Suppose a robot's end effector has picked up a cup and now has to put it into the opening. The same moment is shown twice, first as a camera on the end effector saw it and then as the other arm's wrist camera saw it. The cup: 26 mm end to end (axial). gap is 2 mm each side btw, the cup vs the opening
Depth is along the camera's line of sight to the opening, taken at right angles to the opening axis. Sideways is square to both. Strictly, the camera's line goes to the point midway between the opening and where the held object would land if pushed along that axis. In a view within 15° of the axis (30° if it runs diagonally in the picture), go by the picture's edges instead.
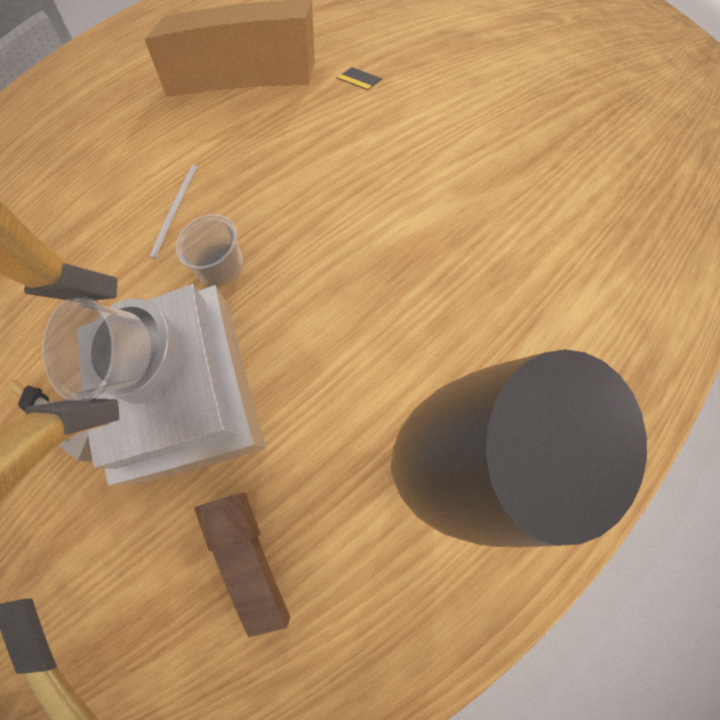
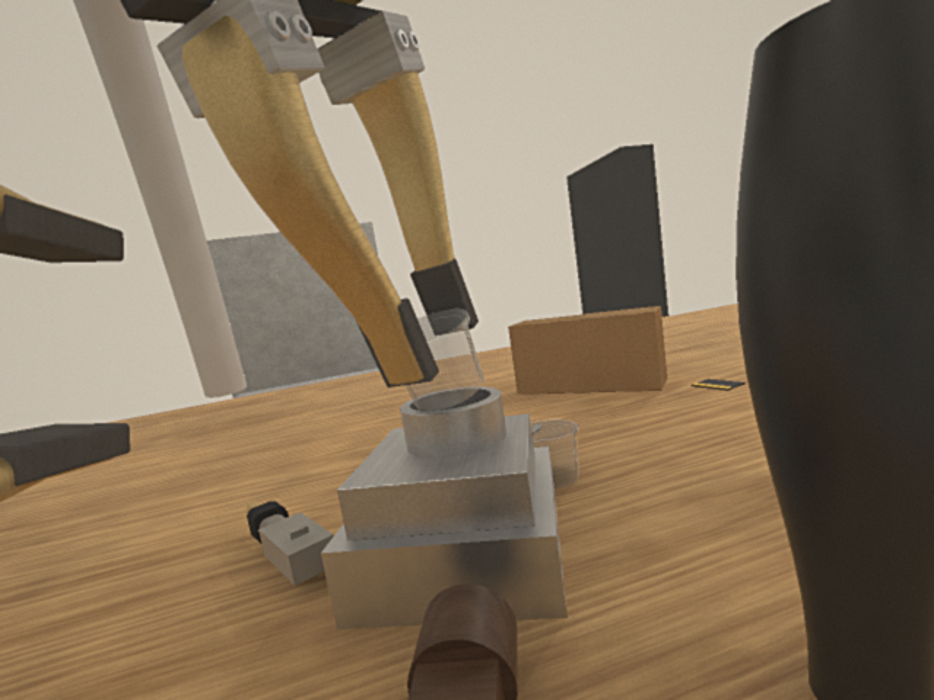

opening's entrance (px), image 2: (450,399)
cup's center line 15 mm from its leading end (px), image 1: (95,349)
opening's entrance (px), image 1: (123,345)
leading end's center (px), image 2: (449,389)

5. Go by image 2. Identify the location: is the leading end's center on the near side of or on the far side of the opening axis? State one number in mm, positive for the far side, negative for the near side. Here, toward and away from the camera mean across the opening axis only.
-3.6

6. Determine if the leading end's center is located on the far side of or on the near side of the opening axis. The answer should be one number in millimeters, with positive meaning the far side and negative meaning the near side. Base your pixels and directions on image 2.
-3.6

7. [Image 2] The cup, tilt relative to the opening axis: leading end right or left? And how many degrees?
12° right
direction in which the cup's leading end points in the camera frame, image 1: [0.03, -0.02, 1.00]

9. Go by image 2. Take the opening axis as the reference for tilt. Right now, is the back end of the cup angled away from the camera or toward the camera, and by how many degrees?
Toward the camera, 13 degrees

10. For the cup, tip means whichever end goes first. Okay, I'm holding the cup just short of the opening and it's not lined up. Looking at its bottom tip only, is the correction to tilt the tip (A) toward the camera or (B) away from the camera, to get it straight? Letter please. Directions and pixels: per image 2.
A
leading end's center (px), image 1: (120,349)
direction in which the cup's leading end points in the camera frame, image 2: [0.33, 0.87, 0.37]
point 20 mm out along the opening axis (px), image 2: (442,348)
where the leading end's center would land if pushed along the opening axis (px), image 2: (451,401)

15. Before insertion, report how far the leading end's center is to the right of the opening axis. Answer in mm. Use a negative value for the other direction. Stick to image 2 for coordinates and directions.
0.1
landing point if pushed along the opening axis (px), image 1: (126,352)

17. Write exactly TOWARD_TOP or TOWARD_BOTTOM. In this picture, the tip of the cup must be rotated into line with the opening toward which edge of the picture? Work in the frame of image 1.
TOWARD_BOTTOM

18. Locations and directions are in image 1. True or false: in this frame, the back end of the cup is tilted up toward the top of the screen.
False

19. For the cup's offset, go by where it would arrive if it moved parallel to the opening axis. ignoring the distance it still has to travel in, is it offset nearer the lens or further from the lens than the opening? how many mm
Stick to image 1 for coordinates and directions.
nearer the lens, 3.1 mm

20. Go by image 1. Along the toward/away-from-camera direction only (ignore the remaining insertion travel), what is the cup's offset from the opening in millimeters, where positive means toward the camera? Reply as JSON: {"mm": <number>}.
{"mm": 3.1}
